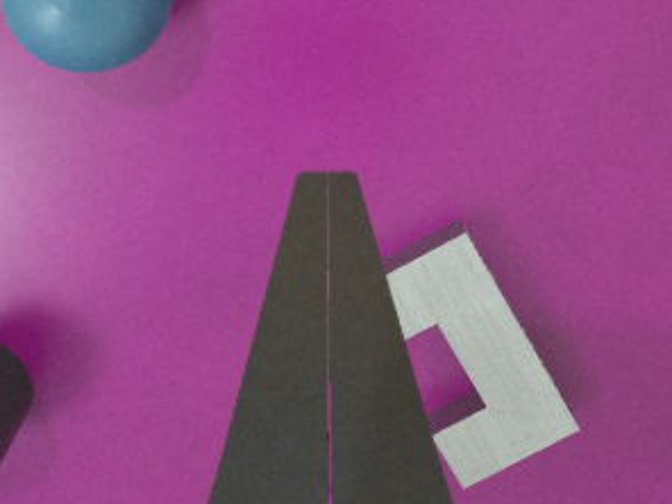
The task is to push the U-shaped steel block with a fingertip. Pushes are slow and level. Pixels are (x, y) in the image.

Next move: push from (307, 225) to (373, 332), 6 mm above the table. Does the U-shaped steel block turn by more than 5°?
Yes
